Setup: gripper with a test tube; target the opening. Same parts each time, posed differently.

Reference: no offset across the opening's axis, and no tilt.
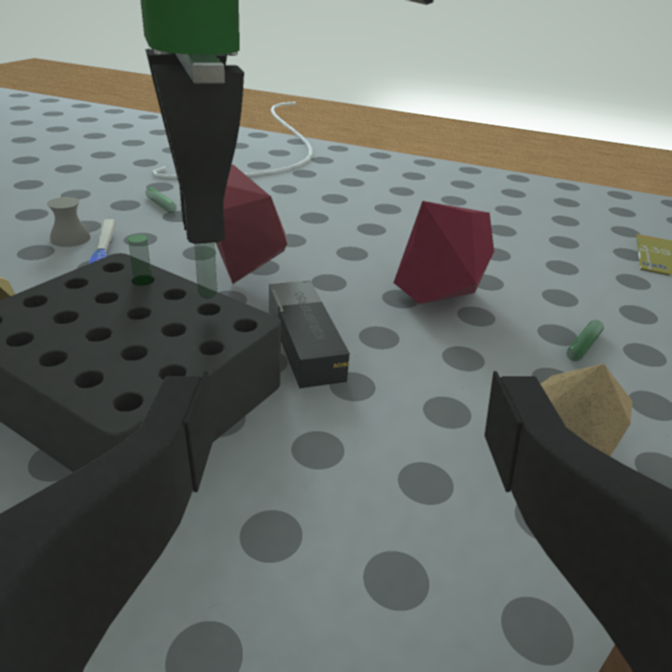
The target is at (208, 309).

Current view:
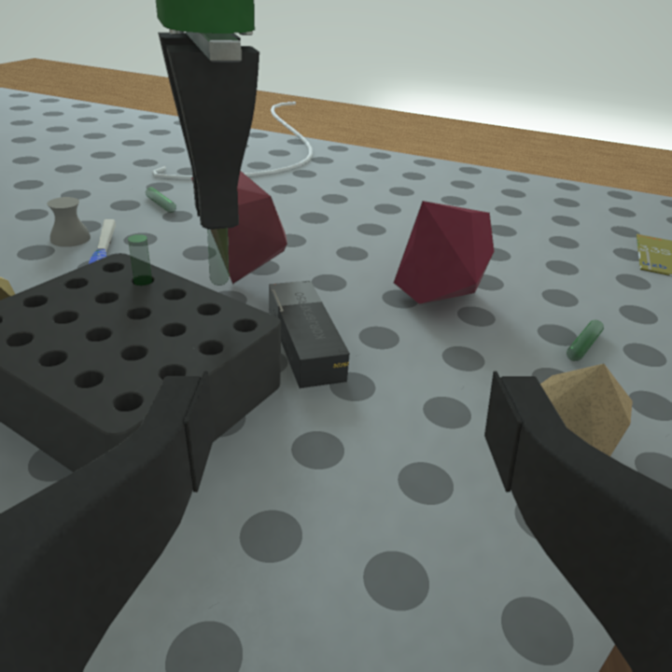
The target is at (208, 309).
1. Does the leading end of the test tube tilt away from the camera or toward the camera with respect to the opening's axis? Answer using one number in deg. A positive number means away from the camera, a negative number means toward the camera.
0

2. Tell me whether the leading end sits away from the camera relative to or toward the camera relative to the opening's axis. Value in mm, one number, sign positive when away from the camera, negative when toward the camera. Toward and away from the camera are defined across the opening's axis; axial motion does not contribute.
0.4
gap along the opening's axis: 12.7 mm

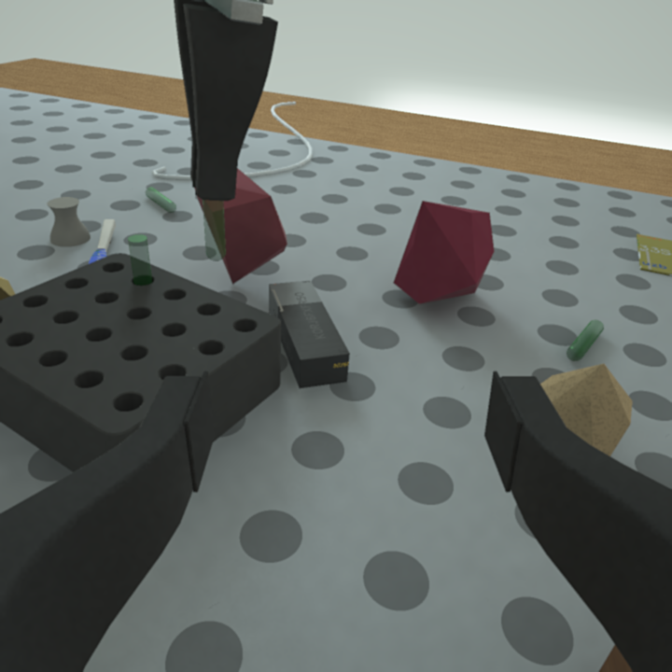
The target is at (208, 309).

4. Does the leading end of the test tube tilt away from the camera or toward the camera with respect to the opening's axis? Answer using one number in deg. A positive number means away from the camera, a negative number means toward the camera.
0

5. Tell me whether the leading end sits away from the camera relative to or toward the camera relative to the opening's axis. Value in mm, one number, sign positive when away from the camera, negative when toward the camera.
2.4
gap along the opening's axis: 24.2 mm

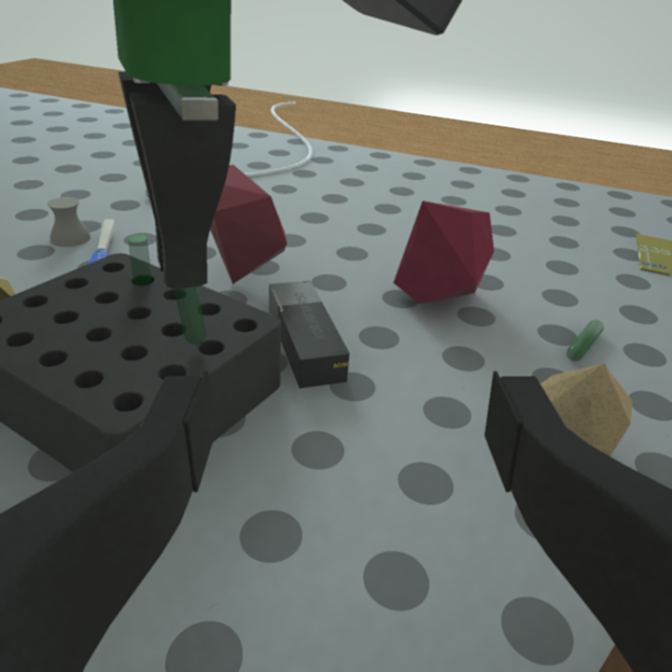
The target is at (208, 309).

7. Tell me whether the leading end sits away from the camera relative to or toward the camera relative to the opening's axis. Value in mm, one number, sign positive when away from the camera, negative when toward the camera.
-31.5
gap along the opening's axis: 3.3 mm

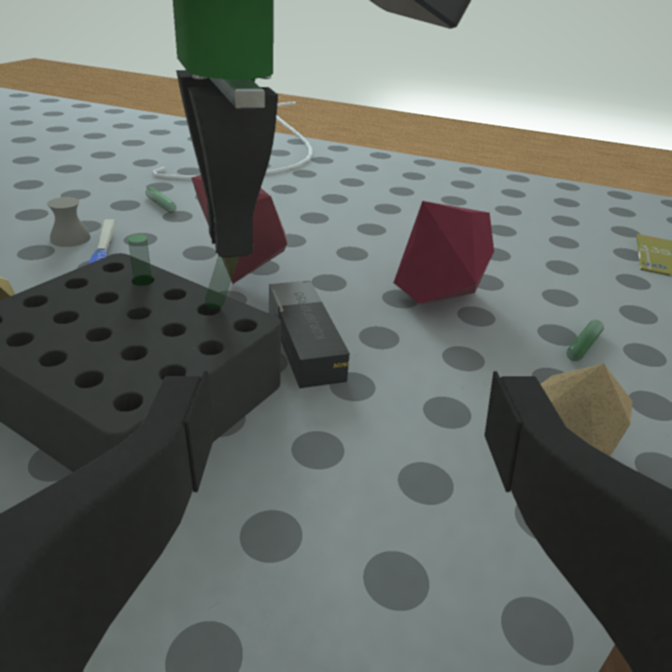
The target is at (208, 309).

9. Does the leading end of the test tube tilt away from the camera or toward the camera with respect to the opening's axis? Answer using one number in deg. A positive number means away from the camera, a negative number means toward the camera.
-3

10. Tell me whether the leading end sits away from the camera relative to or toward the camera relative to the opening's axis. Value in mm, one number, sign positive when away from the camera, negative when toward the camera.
0.1
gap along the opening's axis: 0.4 mm

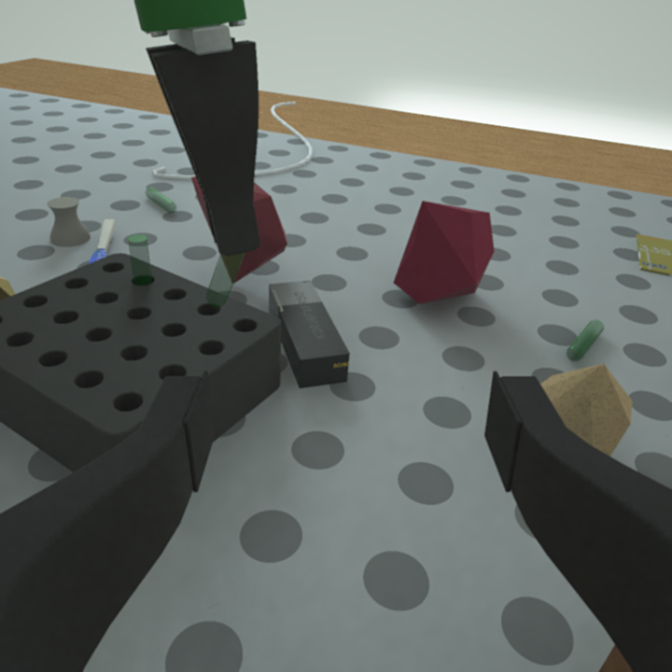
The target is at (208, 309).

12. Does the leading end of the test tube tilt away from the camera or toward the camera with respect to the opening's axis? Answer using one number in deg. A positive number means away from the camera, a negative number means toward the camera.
10

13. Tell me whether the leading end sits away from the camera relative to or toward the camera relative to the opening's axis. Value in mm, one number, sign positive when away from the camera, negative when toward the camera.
-25.7
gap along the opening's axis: 17.9 mm

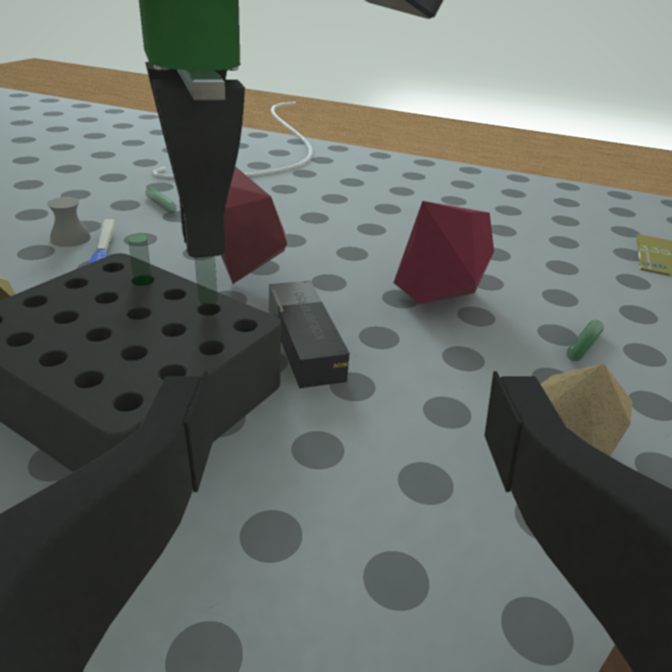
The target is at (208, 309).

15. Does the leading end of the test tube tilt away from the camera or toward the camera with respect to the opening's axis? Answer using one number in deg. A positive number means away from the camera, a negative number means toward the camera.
7

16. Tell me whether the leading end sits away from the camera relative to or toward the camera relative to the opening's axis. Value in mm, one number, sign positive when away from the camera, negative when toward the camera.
-0.1
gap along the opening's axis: 2.7 mm

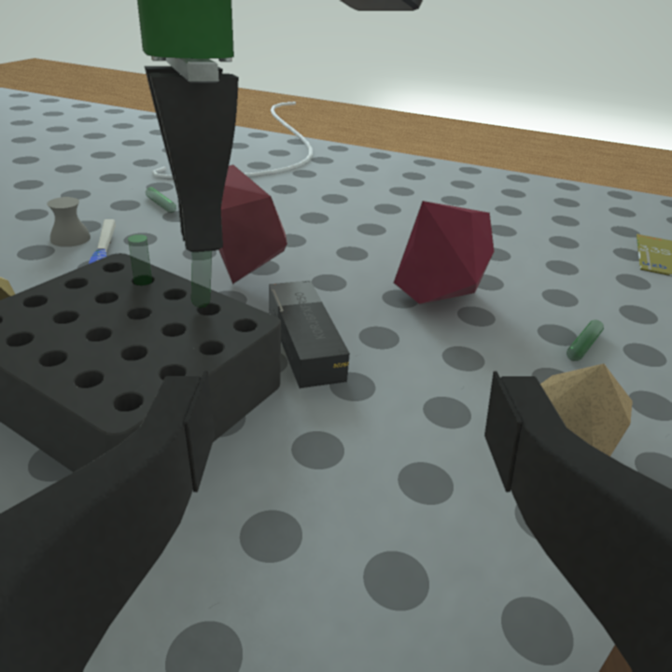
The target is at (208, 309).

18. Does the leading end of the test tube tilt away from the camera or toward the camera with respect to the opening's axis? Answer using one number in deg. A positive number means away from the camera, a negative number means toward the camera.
-1

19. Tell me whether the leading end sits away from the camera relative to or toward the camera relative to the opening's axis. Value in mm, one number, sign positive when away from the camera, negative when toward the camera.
-0.4
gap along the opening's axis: 1.9 mm
